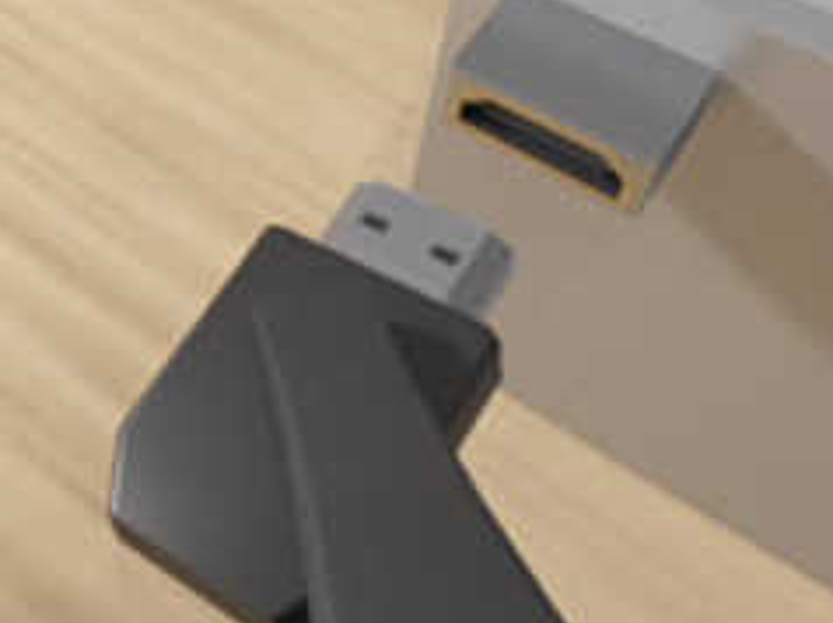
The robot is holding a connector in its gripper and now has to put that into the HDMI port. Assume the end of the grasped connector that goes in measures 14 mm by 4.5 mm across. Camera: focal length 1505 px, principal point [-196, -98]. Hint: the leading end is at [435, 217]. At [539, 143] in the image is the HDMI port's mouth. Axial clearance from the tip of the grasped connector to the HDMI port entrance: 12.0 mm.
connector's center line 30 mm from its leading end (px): [248, 495]
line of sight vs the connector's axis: 60.7°
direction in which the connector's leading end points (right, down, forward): [0.66, -0.64, 0.40]
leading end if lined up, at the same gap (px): [473, 235]

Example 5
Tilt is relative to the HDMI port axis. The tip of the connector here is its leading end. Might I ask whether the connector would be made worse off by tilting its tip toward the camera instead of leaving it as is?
Yes

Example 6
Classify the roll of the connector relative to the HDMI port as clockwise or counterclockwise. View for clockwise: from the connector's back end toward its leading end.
counterclockwise

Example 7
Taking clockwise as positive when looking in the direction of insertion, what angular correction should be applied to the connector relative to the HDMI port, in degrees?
8.2°

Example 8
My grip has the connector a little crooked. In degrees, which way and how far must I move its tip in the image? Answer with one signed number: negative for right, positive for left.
-2.0°

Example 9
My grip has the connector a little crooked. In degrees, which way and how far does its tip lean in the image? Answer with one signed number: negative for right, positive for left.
2.0°
